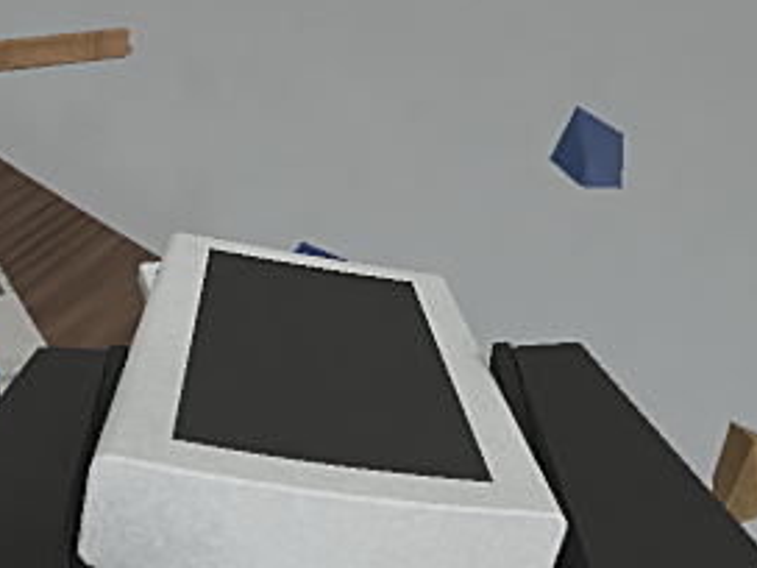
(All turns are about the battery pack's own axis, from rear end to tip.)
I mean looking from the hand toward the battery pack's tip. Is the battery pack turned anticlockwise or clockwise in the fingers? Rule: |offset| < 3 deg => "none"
Clockwise
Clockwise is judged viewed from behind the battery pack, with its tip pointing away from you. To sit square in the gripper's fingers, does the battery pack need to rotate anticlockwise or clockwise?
Anticlockwise
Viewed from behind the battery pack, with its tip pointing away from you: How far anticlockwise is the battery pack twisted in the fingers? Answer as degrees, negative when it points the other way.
-11
